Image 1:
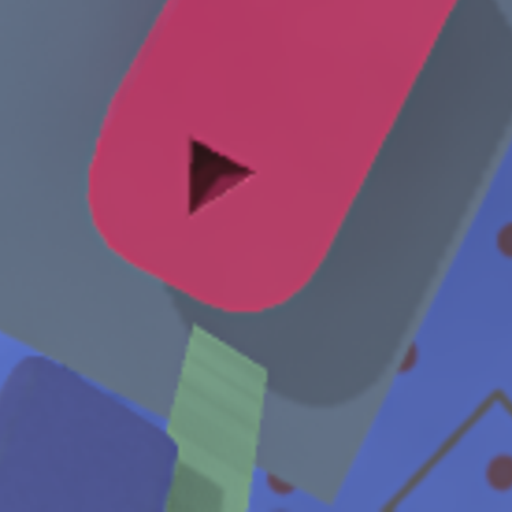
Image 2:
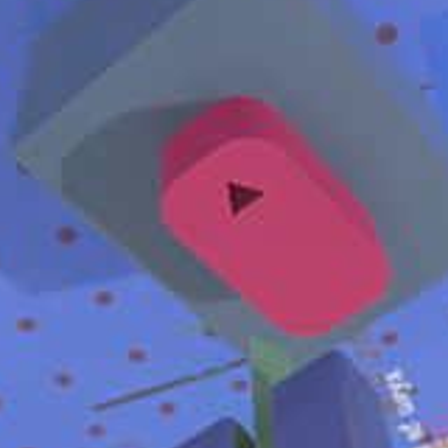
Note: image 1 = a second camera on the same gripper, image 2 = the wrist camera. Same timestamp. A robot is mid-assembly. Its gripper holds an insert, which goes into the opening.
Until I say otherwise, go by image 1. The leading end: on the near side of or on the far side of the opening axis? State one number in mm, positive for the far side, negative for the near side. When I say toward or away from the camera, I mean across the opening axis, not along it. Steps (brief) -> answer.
Image 1: leading end at [217, 368], opening at [211, 175]
Image 2: leading end at [264, 352], opening at [242, 197]
Let g be the gap along the axis, d the offset away from image 1's camera, and s the offset to the right in image 1
s ≈ 0.4 mm
In image 1 it looks 15.3 mm out along the axis: 0.31 g + 0.95 d = 15.3
In image 2 it looks 27.6 mm out along the axis: 0.56 g - 0.39 d + 0.73 s = 27.6
Solving: g = 48.9 mm, d = 0.2 mm
=> 0.2

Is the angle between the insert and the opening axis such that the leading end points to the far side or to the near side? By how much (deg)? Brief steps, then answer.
Leading end at [217, 368]
10 mm back along its center line: [200, 448]
If it were straight, that would be at [218, 430]
The difference has a component of 16.7 px to the far side
At about 13.54 px/mm, that's 16.7 / 13.54 = 1.2 mm
Its rear end leans asin(1.2 / 10) = 7° that way, so its leading end points to the near side
=> 7 degrees to the near side

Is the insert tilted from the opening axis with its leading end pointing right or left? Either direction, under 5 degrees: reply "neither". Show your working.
Leading end at [217, 368]
10 mm back along its center line: [200, 448]
If it were straight, that would be at [218, 430]
The difference has a component of 17.8 px left
At about 12.76 px/mm, that's 17.8 / 12.76 = 1.4 mm
Its rear end leans asin(1.4 / 10) = 8° that way, so its leading end points right
=> right
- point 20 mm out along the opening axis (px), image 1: [212, 236]
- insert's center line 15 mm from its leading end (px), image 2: [267, 402]
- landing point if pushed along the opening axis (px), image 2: [240, 198]
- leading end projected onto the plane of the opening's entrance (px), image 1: [214, 177]
